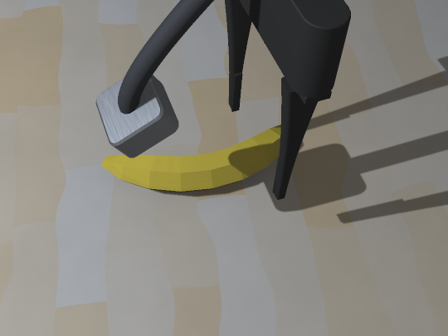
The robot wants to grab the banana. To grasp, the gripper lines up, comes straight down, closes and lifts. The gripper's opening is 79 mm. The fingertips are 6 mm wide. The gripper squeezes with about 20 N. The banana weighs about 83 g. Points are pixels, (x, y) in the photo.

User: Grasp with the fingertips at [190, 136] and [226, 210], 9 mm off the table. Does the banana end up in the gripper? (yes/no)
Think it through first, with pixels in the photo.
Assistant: Way in: clear.
The fingers overlap it by 19 mm from their tips.
Width at the pads: 33 mm
Once gripped, the pads press on it about 5° from head-on.
Weight: about 83 g
Center of mass: [205, 164], 8 mm horizontally from the middle of where it's gripped
The pads can hold that.
Answer: yes
